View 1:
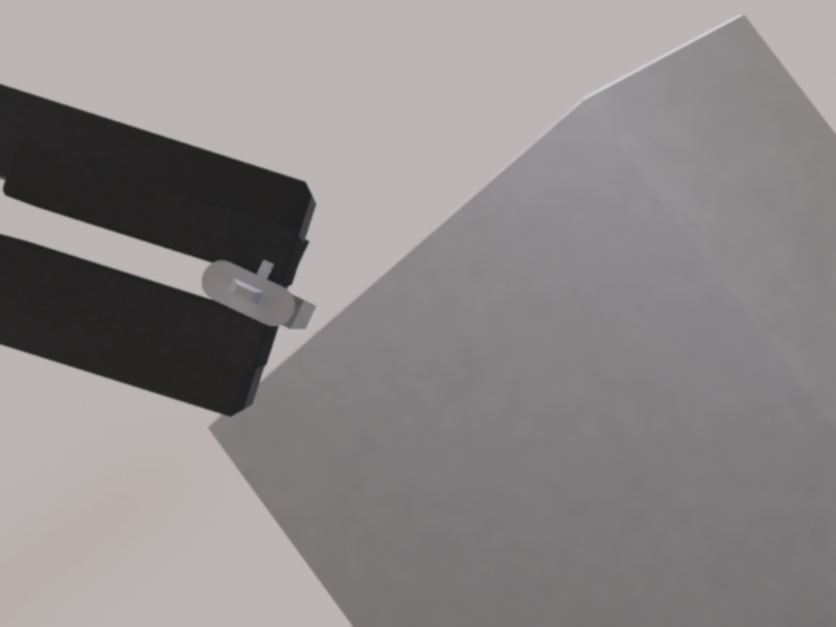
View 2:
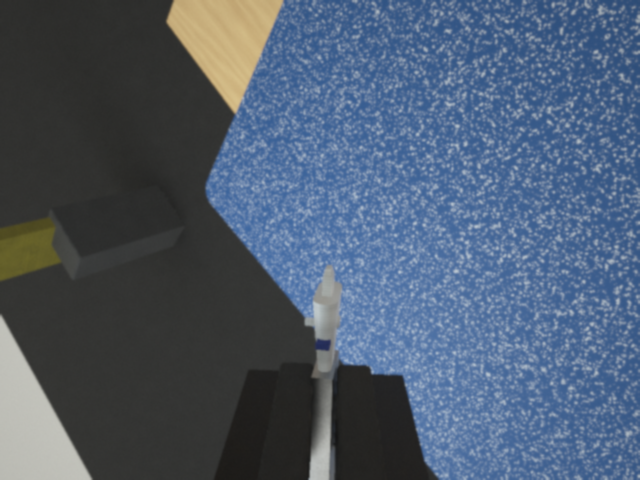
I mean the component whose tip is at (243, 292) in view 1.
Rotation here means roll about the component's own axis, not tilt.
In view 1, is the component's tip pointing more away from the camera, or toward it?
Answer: Toward

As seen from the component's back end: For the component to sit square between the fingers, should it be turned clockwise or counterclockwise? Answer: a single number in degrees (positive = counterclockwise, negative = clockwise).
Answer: -7.4
